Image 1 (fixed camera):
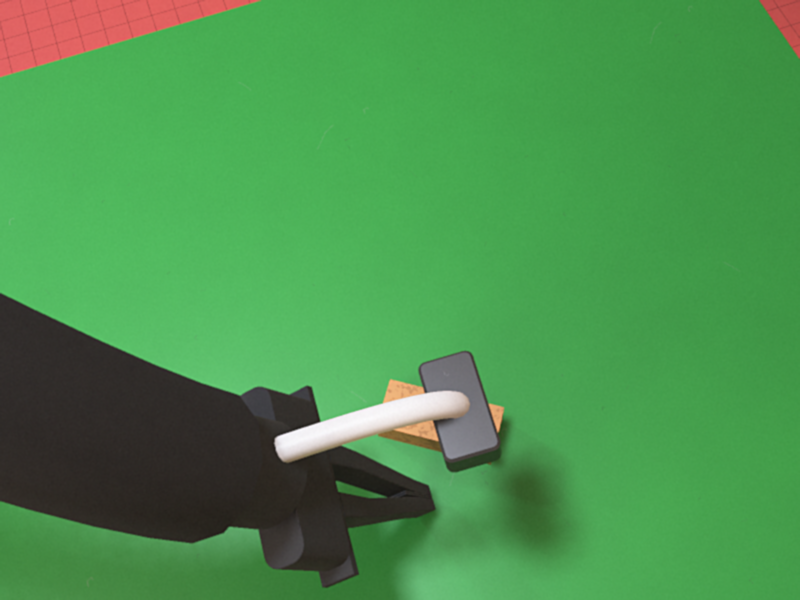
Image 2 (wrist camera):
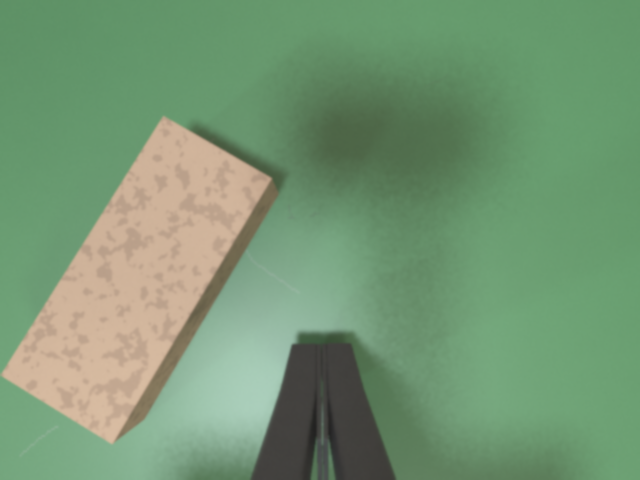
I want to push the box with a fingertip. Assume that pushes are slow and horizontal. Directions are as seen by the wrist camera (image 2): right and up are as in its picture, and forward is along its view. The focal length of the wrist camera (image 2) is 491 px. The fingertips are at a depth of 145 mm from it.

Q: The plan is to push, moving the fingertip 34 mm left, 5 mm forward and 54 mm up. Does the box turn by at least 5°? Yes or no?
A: Yes

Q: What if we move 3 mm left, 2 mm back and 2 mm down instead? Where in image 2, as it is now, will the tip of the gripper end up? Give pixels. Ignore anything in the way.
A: [310, 375]

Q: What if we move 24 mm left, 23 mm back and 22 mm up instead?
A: [224, 299]

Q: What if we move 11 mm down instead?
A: [321, 401]

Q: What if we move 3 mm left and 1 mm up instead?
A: [312, 363]

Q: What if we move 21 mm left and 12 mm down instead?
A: [251, 404]
